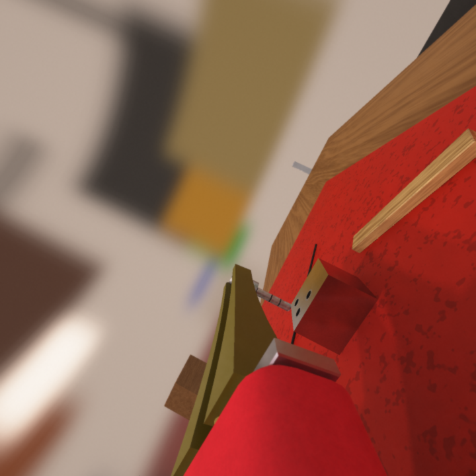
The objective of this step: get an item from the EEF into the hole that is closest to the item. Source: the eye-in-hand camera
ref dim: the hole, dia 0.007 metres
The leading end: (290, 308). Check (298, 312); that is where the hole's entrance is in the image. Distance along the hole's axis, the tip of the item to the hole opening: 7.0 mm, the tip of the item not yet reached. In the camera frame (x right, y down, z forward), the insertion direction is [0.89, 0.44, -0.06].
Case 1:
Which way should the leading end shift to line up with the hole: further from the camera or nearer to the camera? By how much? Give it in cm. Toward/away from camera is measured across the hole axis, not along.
Unclear from this view: probably between 0.20 cm nearer and 1.00 cm further. A closer look or another angle would help.
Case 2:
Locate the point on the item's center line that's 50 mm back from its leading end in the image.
(232, 279)
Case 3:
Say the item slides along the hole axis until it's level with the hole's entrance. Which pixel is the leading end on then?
(298, 312)
